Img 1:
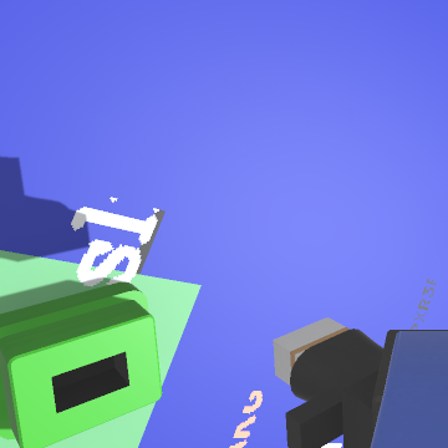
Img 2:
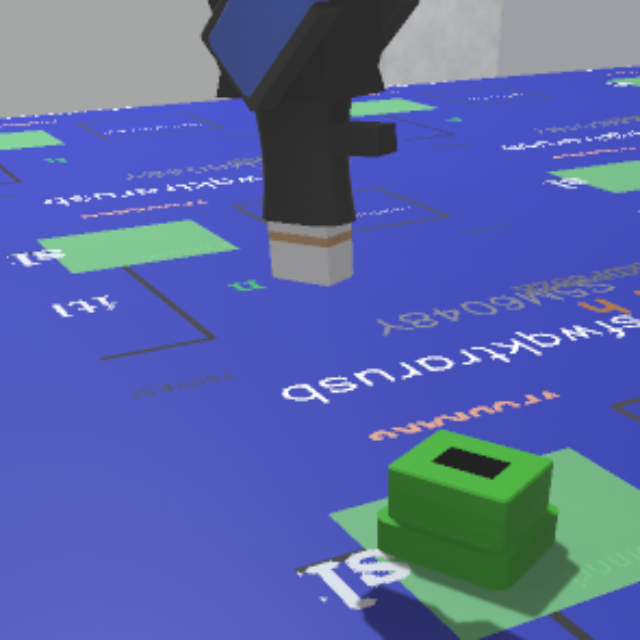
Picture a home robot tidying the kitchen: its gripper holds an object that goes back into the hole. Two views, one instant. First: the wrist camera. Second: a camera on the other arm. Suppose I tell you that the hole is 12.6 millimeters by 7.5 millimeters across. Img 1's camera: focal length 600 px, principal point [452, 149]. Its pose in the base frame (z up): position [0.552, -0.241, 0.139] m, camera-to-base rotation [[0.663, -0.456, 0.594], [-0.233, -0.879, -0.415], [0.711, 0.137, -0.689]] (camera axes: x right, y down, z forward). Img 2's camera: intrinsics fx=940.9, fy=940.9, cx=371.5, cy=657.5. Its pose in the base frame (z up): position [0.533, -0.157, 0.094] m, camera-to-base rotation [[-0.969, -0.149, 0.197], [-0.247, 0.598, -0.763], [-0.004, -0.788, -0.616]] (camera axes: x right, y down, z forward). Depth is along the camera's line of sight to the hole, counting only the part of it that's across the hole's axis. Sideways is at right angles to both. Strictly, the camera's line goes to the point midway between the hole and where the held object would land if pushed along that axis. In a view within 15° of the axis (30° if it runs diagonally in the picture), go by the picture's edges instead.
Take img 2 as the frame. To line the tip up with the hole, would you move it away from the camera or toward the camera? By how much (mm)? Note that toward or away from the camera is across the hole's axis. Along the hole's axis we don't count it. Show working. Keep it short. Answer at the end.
Img 2: tip at [312, 277], hole at [471, 462]
Img 1: tip at [301, 344], hole at [92, 381]
Let g be the gap along the axis, d the offset away from img 2's camera, and s the offset to the right in img 2
s ≈ -27.9 mm
In img 2 it looks 29.1 mm out along the axis: 0.9 g + 0.44 d + 0.04 s = 29.1
In img 1 it looks 16.7 mm out along the axis: 0.5 g + 0.85 d + 0.17 s = 16.7
Solving: g = 29.8 mm, d = 7.7 mm
So: toward, 7.7 mm
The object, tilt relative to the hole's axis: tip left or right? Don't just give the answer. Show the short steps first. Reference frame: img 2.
Tip at [312, 277]
20 mm back along its center line: [304, 142]
If it were straight, that would be at [307, 143]
The difference has a component of 3.4 px left
At about 6.45 px/mm, that's 3.4 / 6.45 = 0.5 mm
Its back end leans asin(0.5 / 20) = 1° that way, so its tip points right
So: right
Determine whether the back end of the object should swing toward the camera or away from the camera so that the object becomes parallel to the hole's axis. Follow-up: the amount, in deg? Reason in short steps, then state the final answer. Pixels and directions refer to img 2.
Tip at [312, 277]
20 mm back along its center line: [304, 142]
If it were straight, that would be at [307, 143]
The difference has a component of 0.7 px away from the camera
At about 1.3 px/mm, that's 0.7 / 1.3 = 0.5 mm
Its back end leans asin(0.5 / 20) = 1° that way, so its tip points toward the camera
So: toward, 1°
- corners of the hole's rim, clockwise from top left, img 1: [51, 377], [125, 351], [129, 385], [56, 413]
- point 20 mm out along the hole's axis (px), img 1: [127, 429]
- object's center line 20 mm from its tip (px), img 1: [370, 387]
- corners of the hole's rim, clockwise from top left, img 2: [430, 461], [451, 446], [512, 463], [492, 479]
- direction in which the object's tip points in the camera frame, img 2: [0.03, 0.80, 0.59]
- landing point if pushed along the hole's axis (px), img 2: [319, 443]
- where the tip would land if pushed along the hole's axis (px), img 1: [228, 295]
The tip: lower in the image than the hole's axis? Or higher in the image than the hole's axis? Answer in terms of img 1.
higher
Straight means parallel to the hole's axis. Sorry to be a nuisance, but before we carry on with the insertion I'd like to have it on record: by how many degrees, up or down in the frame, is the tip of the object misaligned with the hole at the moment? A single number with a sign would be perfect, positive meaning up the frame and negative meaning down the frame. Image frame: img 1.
-2°
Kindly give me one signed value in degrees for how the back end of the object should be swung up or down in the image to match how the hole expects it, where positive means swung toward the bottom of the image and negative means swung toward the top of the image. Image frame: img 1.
+2°
